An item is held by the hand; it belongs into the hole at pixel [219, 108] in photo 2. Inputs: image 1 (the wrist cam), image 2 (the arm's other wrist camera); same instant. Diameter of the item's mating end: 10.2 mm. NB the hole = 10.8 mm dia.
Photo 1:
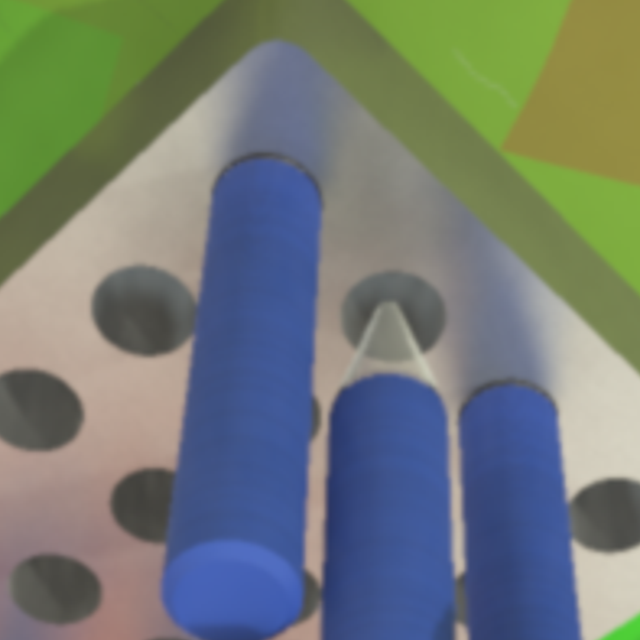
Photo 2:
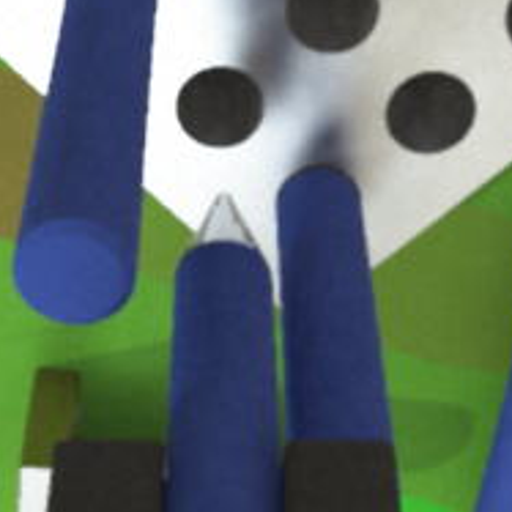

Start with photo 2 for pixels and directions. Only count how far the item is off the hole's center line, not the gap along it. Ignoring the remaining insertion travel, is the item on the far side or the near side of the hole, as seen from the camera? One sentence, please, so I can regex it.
It is on the far side.
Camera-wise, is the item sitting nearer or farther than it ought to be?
farther
